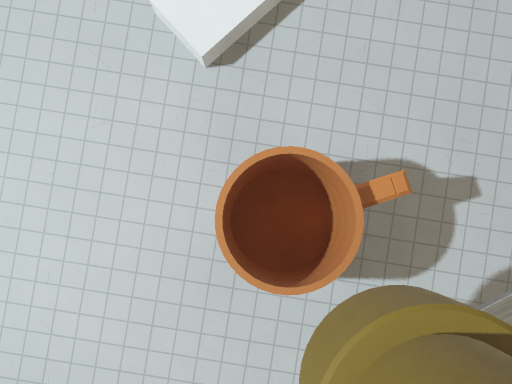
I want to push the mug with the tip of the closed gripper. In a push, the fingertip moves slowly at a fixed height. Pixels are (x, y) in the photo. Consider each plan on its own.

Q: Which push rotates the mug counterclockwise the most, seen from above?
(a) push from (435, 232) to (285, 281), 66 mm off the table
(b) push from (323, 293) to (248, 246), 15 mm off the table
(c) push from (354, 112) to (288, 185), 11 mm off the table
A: (c)
